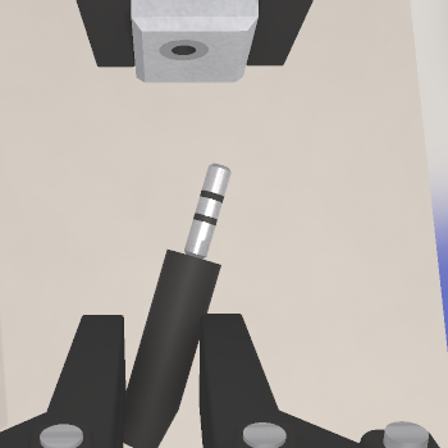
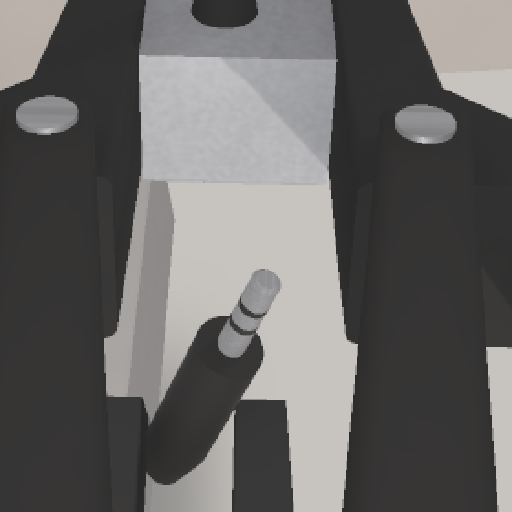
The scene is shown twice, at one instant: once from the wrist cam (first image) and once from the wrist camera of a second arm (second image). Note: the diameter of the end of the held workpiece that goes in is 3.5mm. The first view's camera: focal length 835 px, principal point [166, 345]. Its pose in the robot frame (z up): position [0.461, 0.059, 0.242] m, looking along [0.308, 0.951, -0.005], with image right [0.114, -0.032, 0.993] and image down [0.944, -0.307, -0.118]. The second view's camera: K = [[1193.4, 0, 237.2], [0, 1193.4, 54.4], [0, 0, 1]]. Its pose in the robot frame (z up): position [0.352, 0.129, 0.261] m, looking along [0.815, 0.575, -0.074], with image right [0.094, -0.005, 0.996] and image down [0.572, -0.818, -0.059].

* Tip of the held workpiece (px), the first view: [220, 165]
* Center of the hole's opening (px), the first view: [183, 50]
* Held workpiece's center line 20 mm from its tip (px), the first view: [183, 295]
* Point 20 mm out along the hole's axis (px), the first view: [185, 180]
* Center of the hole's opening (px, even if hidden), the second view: [222, 142]
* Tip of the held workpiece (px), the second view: [267, 279]
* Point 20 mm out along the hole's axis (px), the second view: [220, 281]
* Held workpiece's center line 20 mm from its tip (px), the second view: [215, 373]
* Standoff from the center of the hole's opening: 18.1 mm
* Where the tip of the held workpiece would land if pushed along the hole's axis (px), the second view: [273, 151]
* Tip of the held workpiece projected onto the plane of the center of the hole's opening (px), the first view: [219, 46]

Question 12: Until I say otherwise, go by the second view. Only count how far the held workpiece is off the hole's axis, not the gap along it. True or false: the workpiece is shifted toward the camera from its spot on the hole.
True

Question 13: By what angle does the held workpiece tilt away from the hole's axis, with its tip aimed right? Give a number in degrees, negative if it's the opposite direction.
16.7

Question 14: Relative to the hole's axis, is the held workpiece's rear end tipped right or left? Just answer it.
Left

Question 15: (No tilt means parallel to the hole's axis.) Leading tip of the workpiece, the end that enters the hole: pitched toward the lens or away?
Toward the lens

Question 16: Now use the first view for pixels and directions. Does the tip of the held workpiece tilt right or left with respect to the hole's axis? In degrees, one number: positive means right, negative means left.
17.1

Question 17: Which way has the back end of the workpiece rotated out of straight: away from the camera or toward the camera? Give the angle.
Away from the camera, 8.3°

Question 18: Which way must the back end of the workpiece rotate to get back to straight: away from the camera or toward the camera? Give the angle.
Toward the camera, 8.3°
